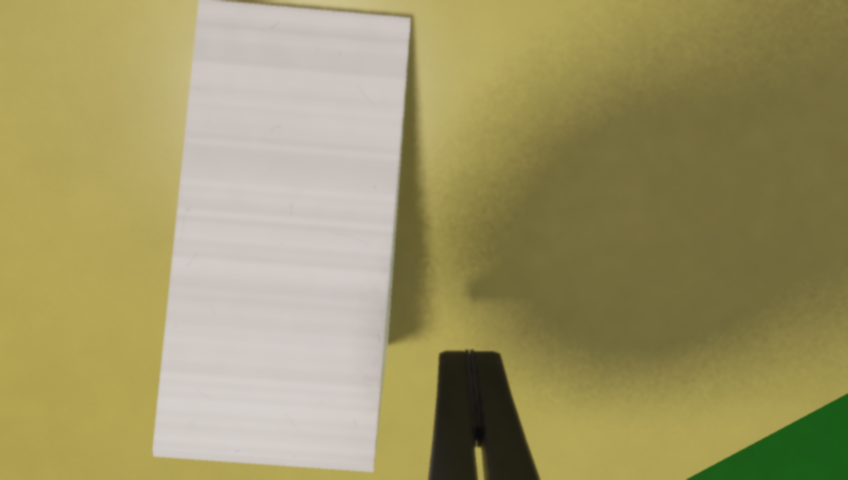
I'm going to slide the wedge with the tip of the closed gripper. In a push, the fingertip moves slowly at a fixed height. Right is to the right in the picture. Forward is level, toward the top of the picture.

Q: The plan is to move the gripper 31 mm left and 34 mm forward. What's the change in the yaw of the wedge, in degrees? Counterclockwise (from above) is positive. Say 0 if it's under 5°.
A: 26
